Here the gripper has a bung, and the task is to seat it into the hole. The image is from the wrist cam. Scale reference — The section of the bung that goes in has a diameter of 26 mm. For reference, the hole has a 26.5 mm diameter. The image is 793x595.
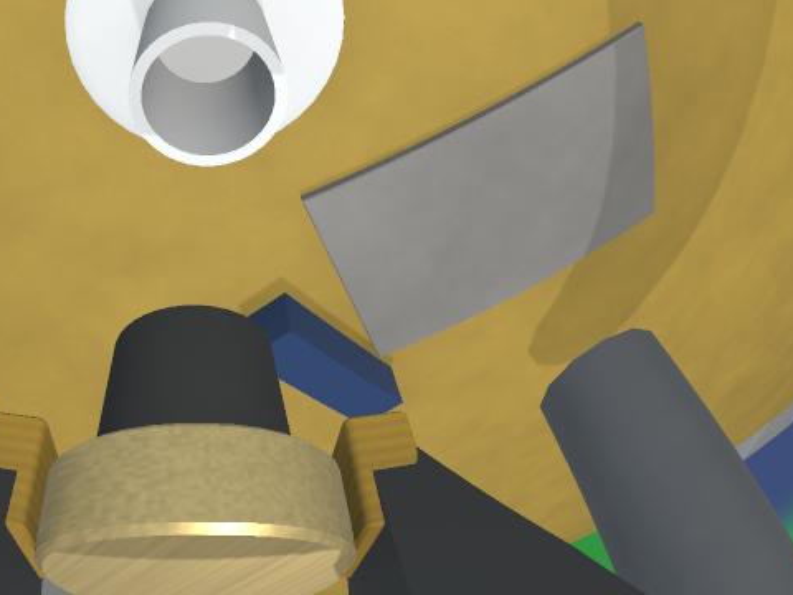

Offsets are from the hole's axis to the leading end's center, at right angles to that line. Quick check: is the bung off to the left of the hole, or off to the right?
It's off to the left.

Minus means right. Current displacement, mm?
3.4 mm

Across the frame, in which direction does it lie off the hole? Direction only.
left

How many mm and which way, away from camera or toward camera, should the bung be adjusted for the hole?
23.6 mm toward the camera.
